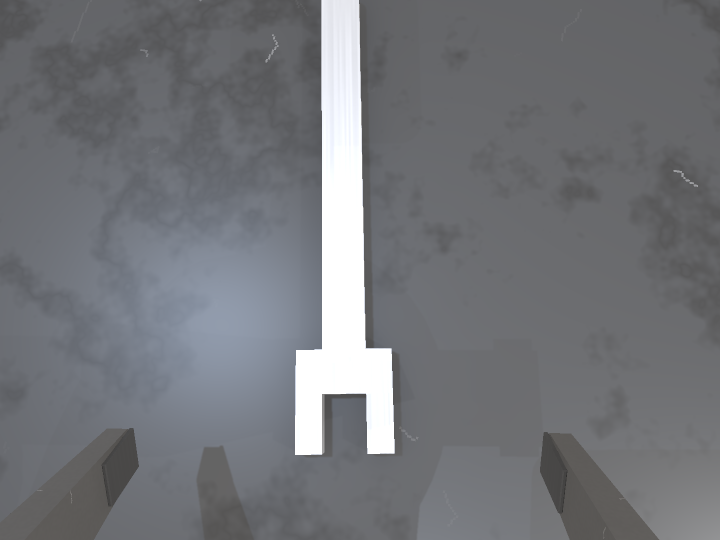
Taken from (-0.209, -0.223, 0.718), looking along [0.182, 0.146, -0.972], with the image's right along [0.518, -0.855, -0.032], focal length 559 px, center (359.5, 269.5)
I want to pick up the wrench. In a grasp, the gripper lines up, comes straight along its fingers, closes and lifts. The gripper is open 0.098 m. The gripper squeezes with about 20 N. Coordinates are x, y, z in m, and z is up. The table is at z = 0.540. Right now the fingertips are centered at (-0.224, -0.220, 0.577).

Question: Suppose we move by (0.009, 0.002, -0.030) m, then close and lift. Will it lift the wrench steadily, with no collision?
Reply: Yes.

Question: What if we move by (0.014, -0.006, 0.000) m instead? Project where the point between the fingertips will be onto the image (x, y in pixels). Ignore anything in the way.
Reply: (388, 409)
